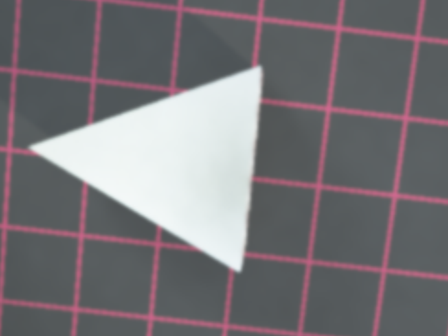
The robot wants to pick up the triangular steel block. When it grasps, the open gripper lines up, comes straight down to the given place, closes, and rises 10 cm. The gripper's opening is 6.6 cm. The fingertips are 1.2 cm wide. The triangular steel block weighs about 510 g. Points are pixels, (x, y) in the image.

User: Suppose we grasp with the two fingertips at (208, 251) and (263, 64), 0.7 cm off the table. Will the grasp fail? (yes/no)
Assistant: no
